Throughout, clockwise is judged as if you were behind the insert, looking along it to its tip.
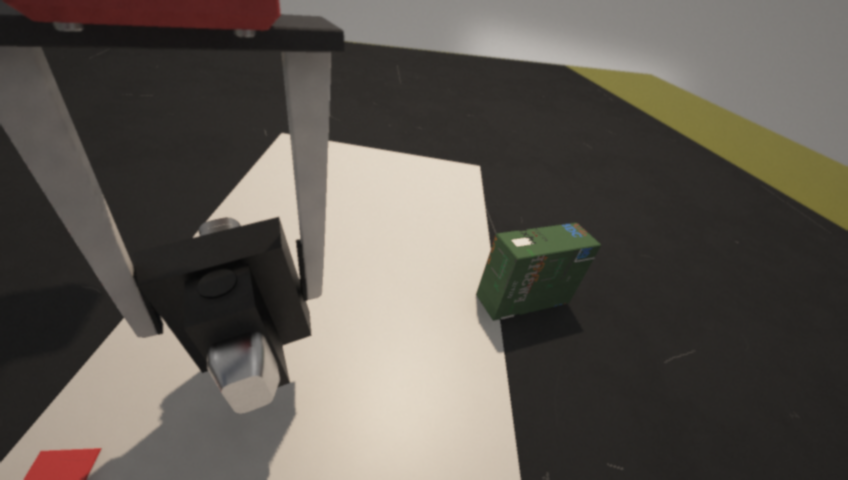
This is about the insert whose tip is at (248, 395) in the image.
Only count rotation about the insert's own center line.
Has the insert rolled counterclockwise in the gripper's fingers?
No

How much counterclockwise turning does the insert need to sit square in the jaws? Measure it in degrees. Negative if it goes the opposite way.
+8
